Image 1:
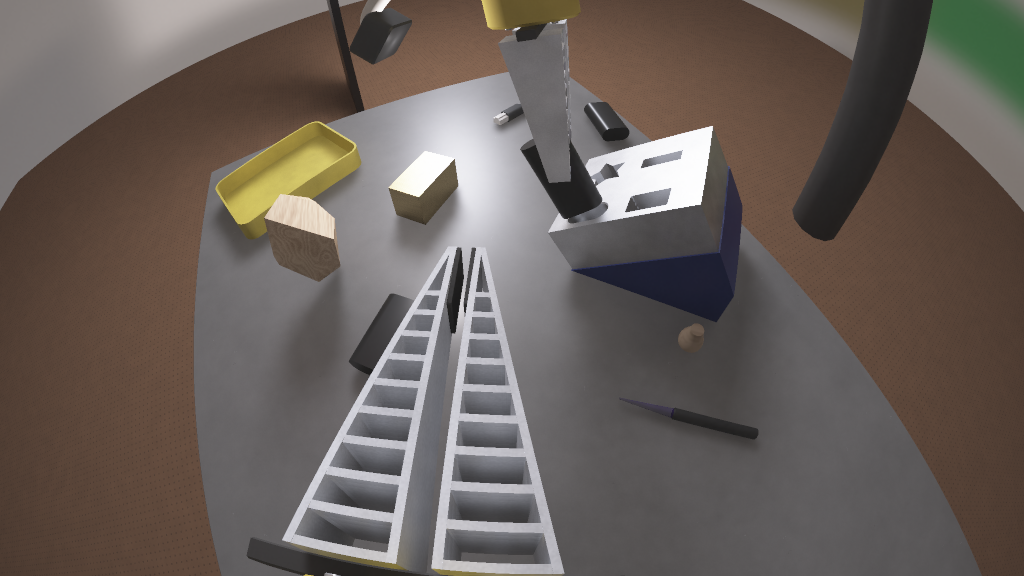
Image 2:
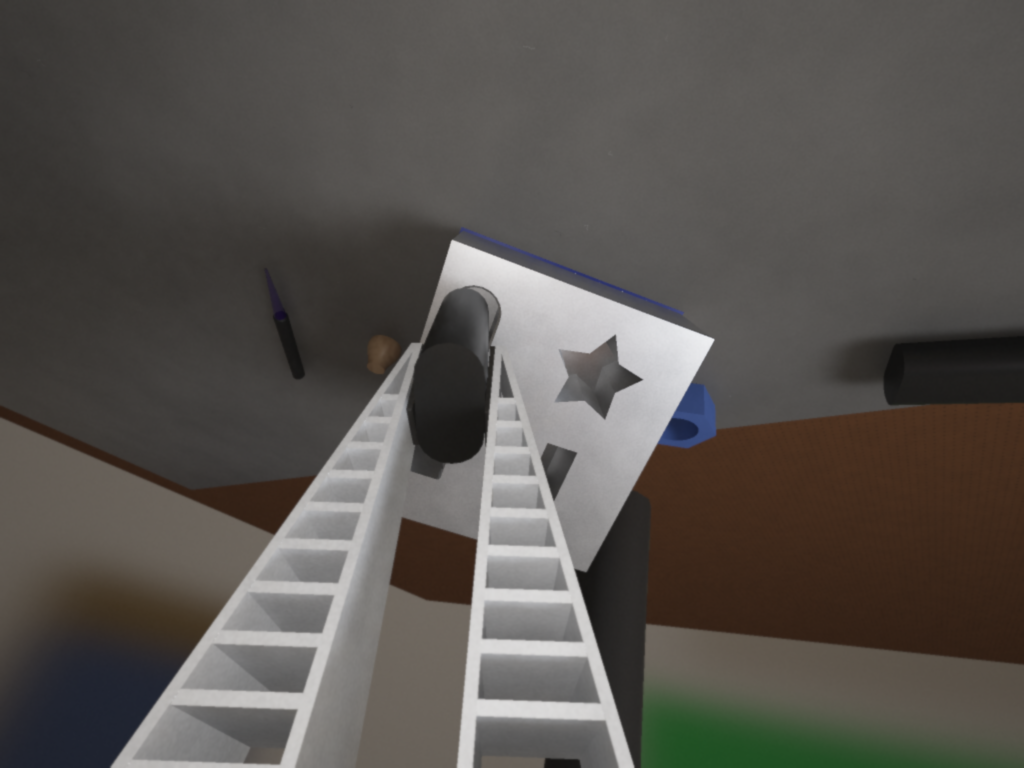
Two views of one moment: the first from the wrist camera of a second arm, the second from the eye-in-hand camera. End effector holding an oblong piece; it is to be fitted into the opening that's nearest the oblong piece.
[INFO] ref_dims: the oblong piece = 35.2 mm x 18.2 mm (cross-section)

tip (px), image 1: [581, 207]
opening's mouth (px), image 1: [586, 212]
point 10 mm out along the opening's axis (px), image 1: [580, 202]
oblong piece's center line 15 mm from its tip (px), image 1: [573, 192]
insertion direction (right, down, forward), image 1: [0.54, 0.68, 0.49]
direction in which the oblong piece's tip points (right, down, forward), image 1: [0.52, 0.71, 0.48]
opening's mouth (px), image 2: [467, 332]
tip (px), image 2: [464, 333]
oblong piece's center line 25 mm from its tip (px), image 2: [460, 356]
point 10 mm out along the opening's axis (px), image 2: [464, 339]
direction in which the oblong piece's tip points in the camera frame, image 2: [-0.03, -0.40, 0.92]
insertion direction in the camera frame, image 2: [0.00, -0.38, 0.93]
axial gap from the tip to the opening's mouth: 6.0 mm
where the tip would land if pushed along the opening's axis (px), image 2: [466, 329]
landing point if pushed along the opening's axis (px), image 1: [585, 213]
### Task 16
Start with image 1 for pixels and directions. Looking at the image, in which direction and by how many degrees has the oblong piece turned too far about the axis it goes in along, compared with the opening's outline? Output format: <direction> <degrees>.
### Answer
counterclockwise 18.8
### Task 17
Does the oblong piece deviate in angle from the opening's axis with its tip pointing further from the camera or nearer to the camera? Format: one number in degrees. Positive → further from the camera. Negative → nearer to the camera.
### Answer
-1.4
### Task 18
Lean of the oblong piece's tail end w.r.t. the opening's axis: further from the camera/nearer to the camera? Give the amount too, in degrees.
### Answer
1.4 degrees further
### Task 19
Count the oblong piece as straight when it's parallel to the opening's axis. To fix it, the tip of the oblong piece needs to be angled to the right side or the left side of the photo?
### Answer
It needs to be angled to the right side.
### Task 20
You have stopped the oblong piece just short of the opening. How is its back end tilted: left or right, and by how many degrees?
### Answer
Right, 1.8°
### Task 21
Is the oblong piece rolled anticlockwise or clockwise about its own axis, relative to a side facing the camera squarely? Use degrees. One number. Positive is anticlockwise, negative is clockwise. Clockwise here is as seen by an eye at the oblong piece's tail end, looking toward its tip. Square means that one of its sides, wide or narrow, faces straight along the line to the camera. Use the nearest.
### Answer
-16.8
